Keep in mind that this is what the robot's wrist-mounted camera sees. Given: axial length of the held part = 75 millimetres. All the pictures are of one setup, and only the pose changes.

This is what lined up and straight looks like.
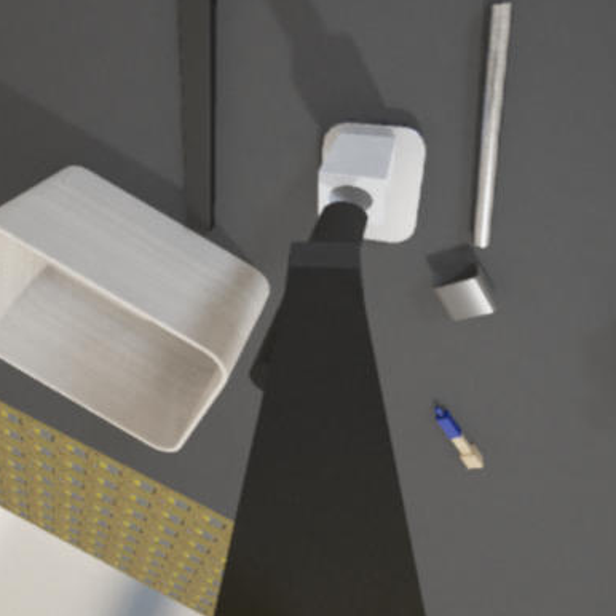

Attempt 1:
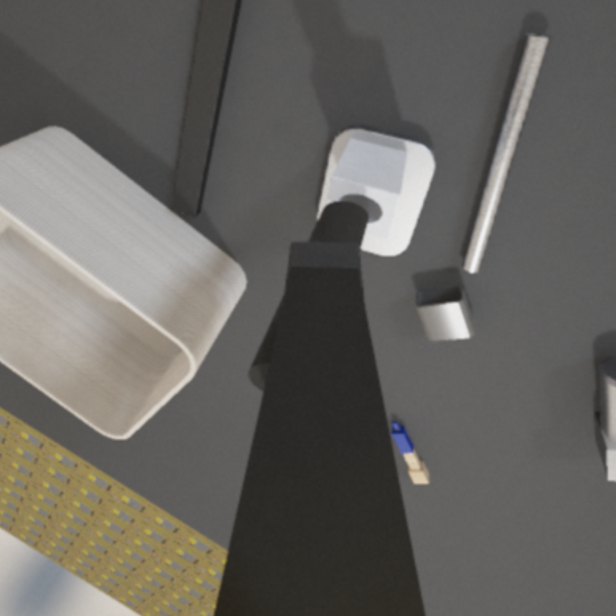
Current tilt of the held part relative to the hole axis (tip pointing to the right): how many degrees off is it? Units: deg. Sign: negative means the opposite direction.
0
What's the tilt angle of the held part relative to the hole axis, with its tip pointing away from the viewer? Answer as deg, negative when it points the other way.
-2
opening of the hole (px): (359, 209)

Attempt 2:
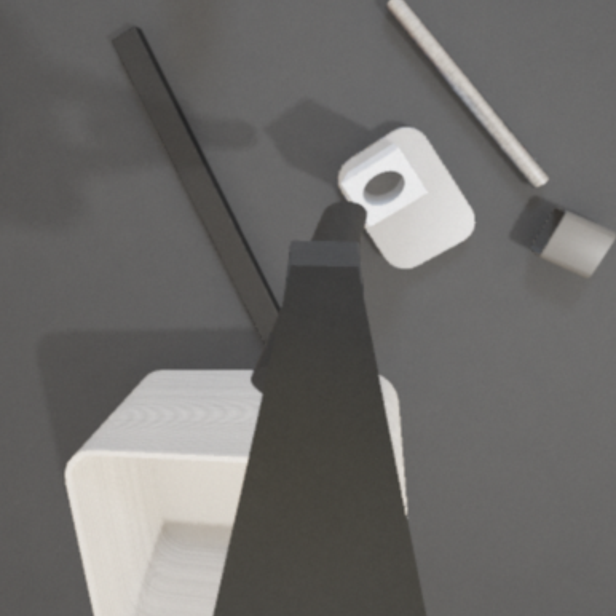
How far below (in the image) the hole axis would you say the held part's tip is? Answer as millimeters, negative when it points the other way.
8.6
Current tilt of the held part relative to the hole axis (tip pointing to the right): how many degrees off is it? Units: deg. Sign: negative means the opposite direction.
6
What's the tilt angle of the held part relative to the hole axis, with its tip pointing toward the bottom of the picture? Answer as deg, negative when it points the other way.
-20
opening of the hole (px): (383, 188)
